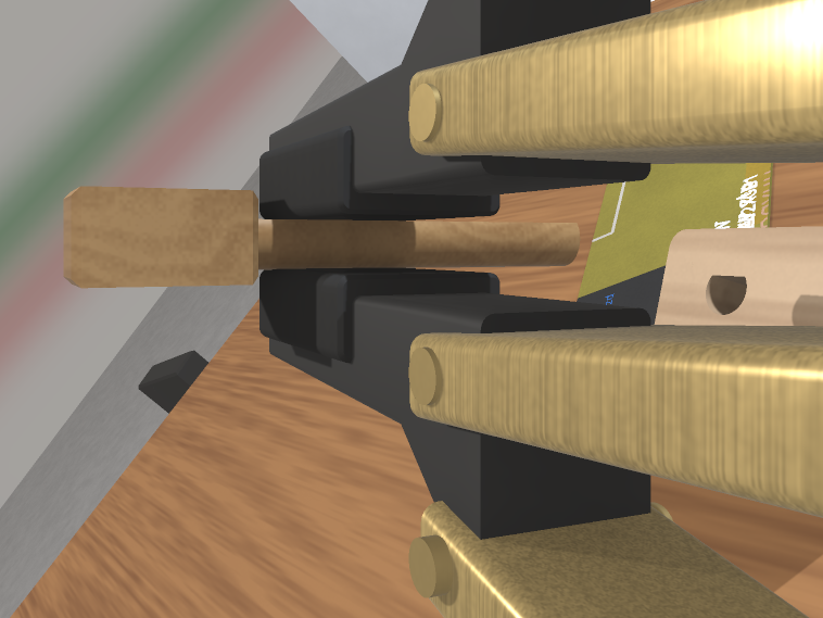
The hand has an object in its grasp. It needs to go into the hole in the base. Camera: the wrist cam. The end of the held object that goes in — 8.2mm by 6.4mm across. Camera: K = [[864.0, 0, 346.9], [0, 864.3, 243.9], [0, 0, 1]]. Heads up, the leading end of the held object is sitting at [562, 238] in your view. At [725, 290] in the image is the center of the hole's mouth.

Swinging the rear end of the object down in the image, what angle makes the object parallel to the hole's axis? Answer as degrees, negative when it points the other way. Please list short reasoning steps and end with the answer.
Tip at [562, 238]
50 mm back along its center line: [239, 237]
If it were straight, that would be at [250, 143]
The difference has a component of 93.1 px down in the image
At about 7.83 px/mm, that's 93.1 / 7.83 = 11.9 mm
Its rear end leans asin(11.9 / 50) = 14° that way, so its tip points up in the image
Final answer: -14
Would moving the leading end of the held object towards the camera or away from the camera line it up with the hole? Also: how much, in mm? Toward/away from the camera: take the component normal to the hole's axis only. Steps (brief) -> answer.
Tip at [562, 238], hole at [725, 290]
Gap along the axis ≈ 34.8 mm
Pushed straight in, it lands at [730, 290]
Its miss has a component of 4.6 px towards the camera
Scale that way ≈ 4.73 px/mm
Offset = 4.6 / 4.73 = 1.0 mm
Final answer: 1.0 mm away
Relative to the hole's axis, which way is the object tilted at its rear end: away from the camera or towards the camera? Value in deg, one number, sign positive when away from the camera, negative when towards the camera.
-3
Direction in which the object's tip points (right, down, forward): [0.92, 0.00, 0.39]
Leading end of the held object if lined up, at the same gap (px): [558, 239]
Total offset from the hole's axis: 1.0 mm
